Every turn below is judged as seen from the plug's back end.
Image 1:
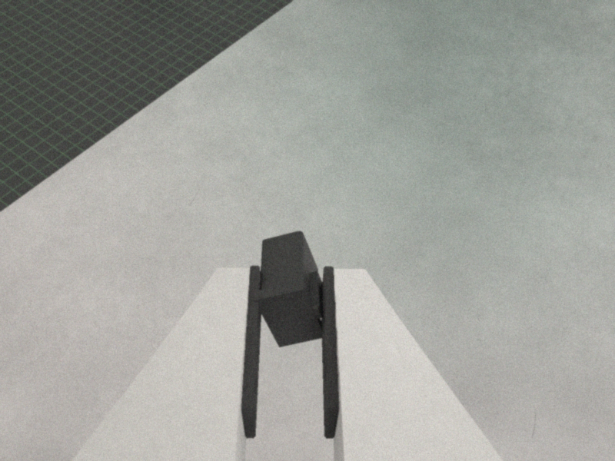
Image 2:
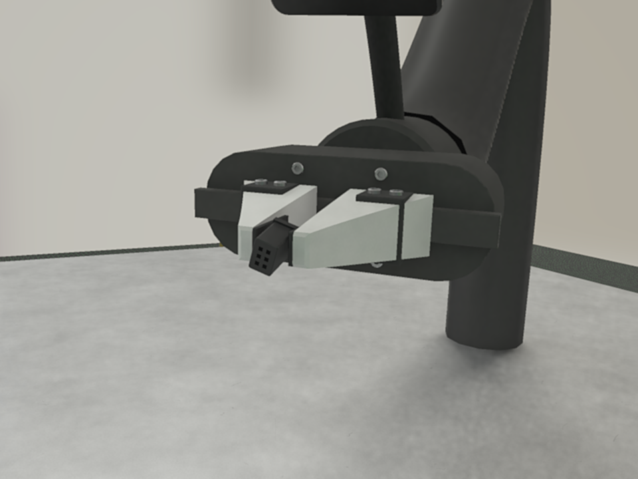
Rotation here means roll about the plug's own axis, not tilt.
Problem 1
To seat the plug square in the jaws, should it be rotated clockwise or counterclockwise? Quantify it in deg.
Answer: 18 degrees clockwise
